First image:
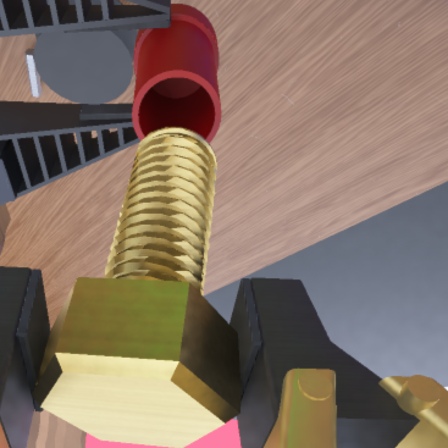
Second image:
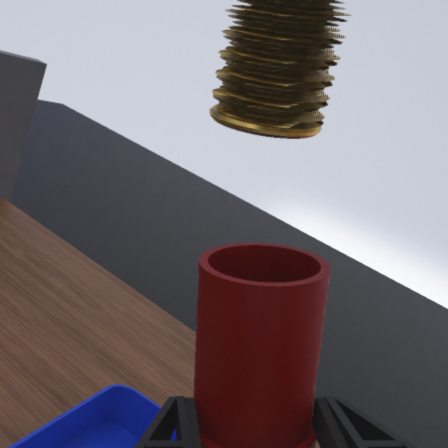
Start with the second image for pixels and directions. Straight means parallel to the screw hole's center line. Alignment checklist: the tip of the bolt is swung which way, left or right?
left
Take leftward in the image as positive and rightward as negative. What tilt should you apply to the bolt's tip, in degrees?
-8°
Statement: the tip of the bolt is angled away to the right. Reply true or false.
false
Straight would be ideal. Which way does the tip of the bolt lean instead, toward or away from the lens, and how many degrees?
Away from the lens, 6°
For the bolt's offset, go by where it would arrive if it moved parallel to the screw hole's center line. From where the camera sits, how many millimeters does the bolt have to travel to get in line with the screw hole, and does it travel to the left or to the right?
1.8 mm, to the right
